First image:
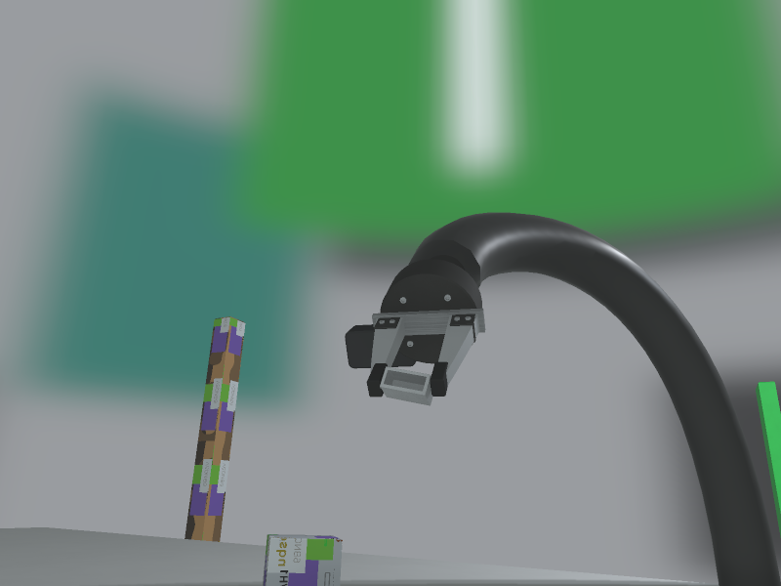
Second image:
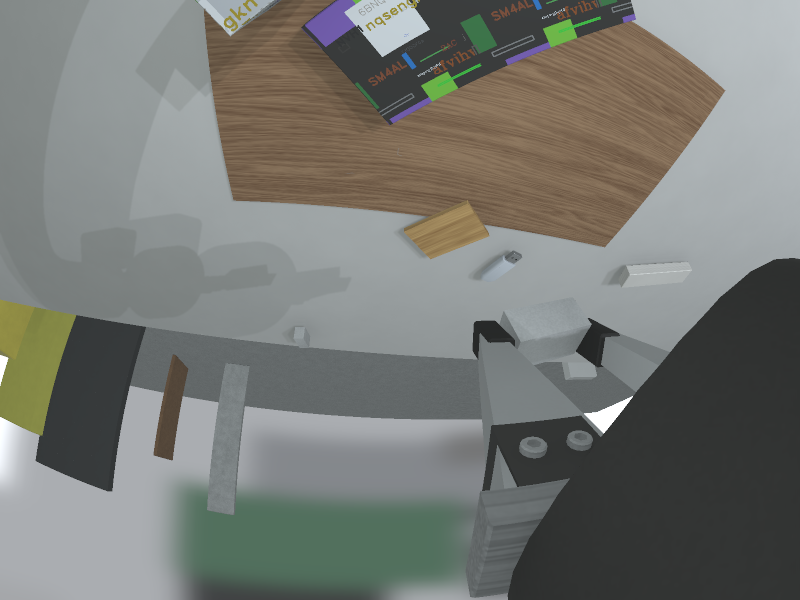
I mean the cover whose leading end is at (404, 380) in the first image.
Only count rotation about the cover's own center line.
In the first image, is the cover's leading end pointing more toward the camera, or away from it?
toward
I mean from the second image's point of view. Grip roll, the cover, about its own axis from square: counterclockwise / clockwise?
counterclockwise
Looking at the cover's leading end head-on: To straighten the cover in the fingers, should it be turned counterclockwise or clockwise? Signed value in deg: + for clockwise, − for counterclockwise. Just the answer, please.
-12
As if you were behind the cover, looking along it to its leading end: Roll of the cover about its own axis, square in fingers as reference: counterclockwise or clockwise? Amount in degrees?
counterclockwise, 12 degrees
